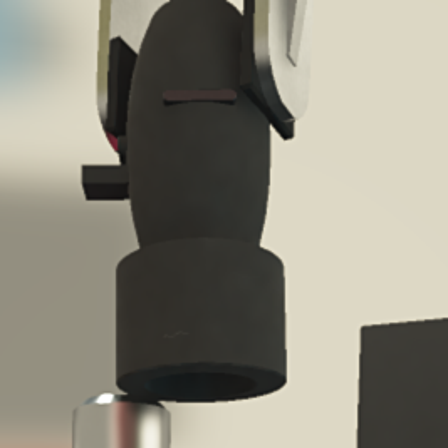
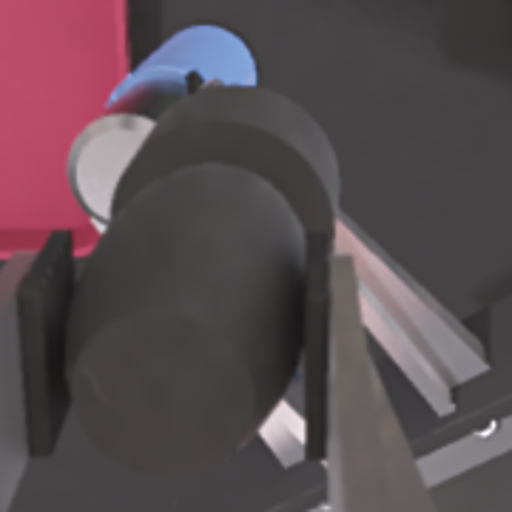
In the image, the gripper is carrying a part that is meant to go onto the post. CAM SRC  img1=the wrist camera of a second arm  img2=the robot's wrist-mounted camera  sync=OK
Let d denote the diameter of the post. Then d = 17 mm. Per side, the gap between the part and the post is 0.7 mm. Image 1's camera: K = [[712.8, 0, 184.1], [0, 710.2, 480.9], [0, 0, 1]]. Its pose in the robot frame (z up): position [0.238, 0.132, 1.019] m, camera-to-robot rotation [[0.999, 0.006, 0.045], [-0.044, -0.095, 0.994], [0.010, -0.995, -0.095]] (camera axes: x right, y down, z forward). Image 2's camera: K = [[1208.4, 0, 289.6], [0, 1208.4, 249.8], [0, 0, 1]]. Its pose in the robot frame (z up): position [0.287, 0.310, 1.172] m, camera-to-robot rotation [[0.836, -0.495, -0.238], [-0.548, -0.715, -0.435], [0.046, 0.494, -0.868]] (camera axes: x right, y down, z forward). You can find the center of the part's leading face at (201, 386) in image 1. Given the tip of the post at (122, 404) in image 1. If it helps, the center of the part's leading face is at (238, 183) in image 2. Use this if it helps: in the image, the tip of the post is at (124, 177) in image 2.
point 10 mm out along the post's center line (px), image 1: (122, 349)
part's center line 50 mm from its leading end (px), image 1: (197, 97)
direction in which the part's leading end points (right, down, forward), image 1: [0.01, 1.00, -0.09]
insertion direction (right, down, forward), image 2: [0.08, -0.32, 0.94]
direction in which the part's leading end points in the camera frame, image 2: [0.07, -0.36, 0.93]
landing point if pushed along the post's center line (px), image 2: (238, 182)
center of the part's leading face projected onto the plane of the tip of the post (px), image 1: (201, 391)

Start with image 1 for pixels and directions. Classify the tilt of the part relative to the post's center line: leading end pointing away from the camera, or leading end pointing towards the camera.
away

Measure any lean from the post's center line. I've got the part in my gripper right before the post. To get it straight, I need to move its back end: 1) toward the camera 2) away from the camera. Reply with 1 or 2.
2

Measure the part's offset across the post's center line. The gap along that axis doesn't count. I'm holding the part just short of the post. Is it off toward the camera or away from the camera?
It's off toward the camera.

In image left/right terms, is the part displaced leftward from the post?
No
